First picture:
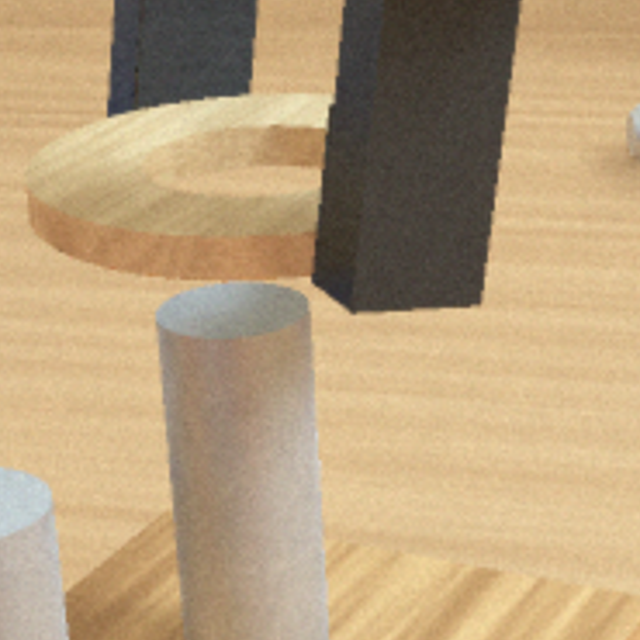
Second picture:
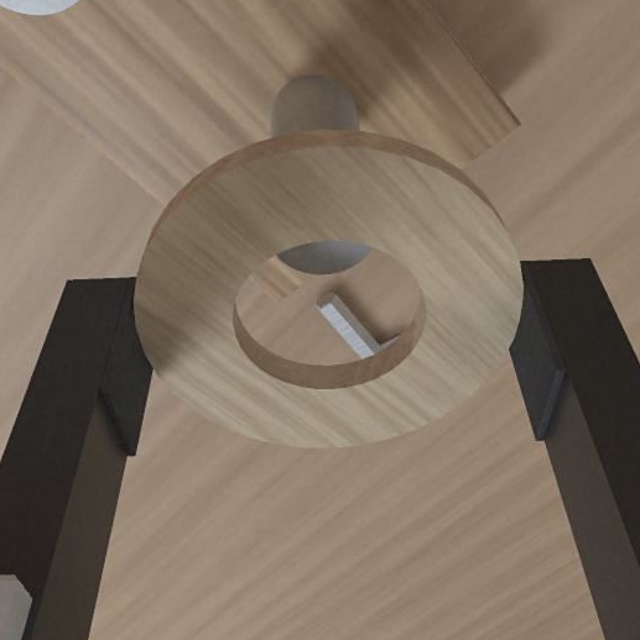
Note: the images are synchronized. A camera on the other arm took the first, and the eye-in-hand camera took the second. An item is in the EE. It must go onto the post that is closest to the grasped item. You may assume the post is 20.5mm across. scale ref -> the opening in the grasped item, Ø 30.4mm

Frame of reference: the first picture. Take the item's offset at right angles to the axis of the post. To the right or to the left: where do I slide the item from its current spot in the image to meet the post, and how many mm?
To the left, 5 mm
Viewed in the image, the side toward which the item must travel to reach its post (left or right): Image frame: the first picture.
Left
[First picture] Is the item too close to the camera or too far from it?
Too far
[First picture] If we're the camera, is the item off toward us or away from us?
away from us
